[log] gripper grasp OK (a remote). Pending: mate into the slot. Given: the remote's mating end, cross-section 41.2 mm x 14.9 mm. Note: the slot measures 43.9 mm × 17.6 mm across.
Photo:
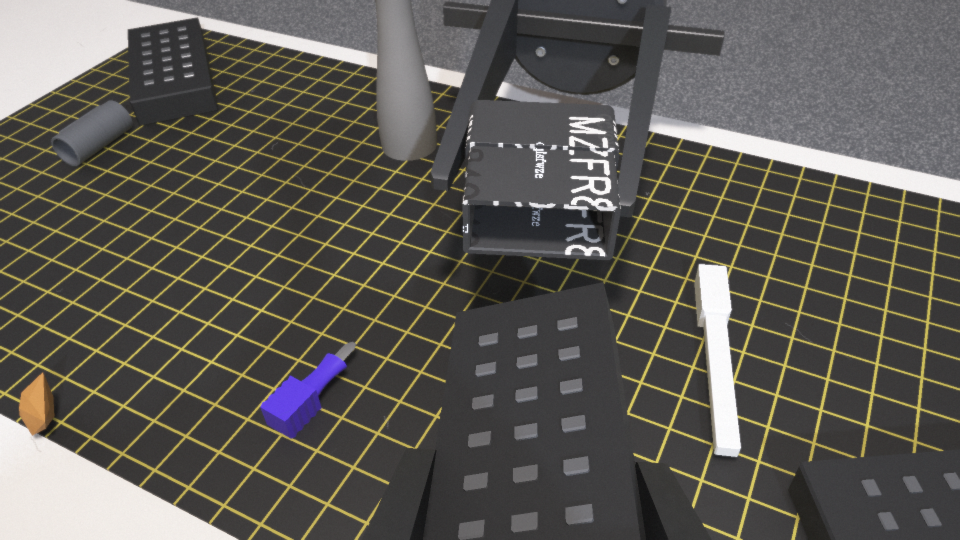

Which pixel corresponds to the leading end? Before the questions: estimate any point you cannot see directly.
(535, 317)
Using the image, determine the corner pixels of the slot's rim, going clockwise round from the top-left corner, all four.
(469, 205), (613, 212), (606, 254), (470, 248)
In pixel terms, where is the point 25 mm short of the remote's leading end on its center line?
(535, 375)
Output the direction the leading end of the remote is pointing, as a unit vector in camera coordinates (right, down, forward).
[0.06, -0.52, 0.85]
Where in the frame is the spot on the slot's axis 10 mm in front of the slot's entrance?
(539, 252)
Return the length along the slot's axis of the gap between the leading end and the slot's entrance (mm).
38
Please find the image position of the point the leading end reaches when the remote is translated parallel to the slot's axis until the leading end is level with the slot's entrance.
(536, 229)
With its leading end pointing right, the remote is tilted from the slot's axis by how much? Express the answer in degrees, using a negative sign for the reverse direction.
-1
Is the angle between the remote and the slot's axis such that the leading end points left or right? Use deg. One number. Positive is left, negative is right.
1
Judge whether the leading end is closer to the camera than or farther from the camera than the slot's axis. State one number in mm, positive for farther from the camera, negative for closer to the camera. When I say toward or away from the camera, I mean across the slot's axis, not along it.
-1
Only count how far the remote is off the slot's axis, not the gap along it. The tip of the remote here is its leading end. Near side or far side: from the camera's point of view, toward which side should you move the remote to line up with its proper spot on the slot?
Far side
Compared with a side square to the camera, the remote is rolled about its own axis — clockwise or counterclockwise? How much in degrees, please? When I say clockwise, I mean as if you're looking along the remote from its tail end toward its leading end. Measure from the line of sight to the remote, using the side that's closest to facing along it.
14° counterclockwise
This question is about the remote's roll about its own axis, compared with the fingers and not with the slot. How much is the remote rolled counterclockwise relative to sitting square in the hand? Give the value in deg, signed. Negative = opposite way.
17
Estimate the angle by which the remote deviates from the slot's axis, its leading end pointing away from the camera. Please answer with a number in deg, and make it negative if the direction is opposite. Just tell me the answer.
12
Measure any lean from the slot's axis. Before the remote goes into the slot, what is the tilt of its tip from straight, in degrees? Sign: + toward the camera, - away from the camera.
-12°
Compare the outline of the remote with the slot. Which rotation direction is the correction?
Clockwise
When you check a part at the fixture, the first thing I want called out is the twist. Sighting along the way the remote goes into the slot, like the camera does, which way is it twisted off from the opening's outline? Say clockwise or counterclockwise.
counterclockwise
